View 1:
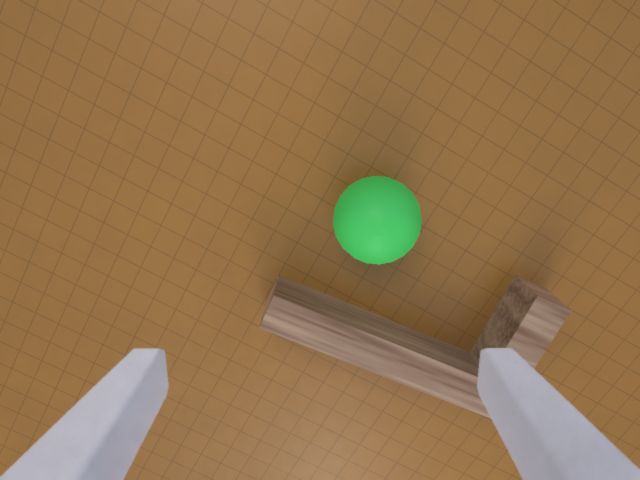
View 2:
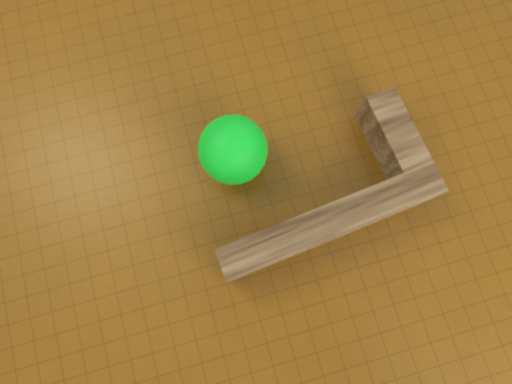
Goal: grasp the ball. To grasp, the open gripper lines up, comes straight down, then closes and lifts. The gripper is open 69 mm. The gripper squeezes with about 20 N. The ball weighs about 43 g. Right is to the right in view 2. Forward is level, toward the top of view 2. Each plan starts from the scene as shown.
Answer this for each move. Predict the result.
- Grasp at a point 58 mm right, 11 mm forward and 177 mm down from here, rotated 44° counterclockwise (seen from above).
A finger catches its edge, and pushes it aside.
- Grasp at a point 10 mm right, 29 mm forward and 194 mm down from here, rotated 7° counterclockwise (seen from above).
A finger catches its edge, and pushes it aside.
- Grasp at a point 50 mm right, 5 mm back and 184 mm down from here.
A finger catches its edge, and pushes it aside.
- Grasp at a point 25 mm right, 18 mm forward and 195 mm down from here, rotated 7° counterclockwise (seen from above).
It's held firmly, and lifts cleanly.
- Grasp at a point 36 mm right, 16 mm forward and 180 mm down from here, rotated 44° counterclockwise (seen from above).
It's held firmly, and lifts cleanly.
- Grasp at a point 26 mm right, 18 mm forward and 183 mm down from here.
It's held firmly, and lifts cleanly.
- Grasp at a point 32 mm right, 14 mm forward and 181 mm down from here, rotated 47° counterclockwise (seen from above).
It's held firmly, and lifts cleanly.
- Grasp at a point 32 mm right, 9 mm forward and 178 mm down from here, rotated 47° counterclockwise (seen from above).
It's held firmly, and lifts cleanly.
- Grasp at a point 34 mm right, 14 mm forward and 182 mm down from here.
It's held firmly, and lifts cleanly.
